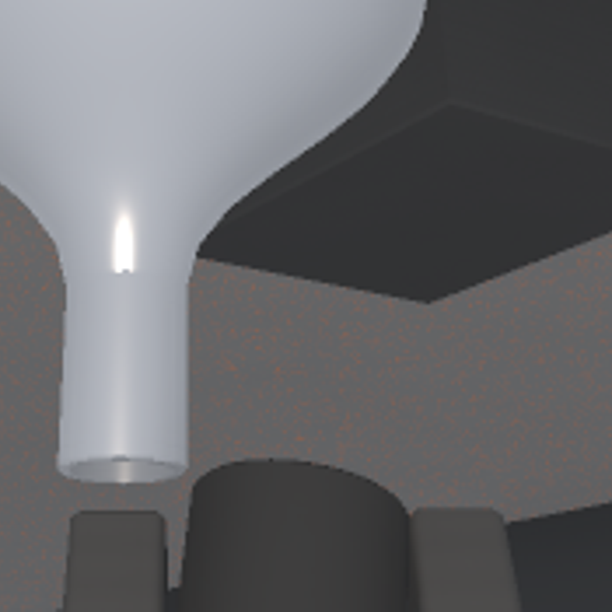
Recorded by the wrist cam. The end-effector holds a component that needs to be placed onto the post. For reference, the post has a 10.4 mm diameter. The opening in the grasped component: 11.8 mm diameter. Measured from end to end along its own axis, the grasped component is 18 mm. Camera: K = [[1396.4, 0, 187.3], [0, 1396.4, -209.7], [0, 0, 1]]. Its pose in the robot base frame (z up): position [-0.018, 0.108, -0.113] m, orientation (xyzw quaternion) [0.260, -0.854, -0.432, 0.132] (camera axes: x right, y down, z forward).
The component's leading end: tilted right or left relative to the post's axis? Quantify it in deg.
right, 8°
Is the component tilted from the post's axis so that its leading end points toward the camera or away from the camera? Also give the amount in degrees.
away, 11°
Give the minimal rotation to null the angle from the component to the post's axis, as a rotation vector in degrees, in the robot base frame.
[-5, -13, 0]
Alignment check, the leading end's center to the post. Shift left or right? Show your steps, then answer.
Leading end at (299,504), post at (122,471)
Gap along the axis ≈ 3.1 mm
Pushed straight on, it lands at (297,460)
Its miss has a component of 175.7 px right
Scale that way ≈ 12.63 px/mm
Offset = 175.7 / 12.63 = 13.9 mm
Answer: left
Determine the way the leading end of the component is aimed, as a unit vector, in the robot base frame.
[-0.22, 0.08, -0.97]
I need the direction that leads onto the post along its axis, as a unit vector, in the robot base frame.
[0.00, 0.00, -1.00]
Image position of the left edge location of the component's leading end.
(192,489)
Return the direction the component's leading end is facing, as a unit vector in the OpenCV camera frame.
[0.14, -0.67, 0.73]
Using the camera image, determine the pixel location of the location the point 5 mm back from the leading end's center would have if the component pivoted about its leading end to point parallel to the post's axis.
(302,578)
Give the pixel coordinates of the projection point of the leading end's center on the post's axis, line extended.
(121,514)
